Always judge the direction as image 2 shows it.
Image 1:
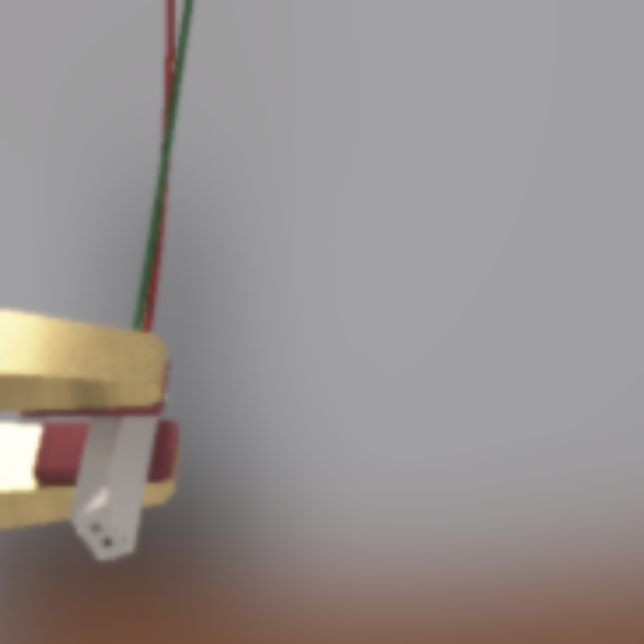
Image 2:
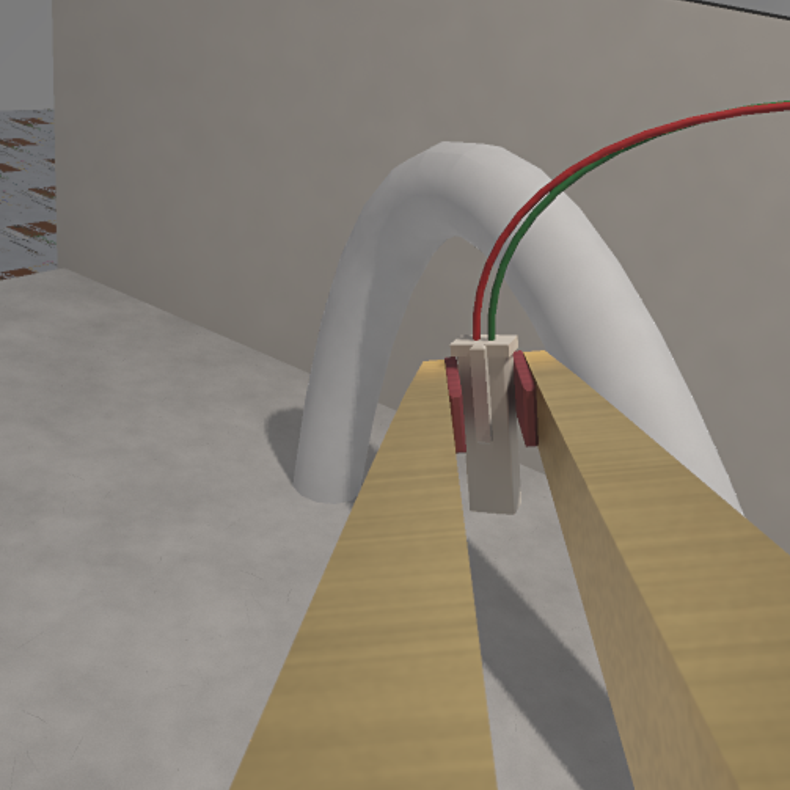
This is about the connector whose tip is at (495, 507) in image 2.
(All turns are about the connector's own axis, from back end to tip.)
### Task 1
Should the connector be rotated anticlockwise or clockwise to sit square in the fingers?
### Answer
anticlockwise

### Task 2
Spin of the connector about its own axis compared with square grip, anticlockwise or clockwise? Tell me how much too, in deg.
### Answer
clockwise, 21 deg
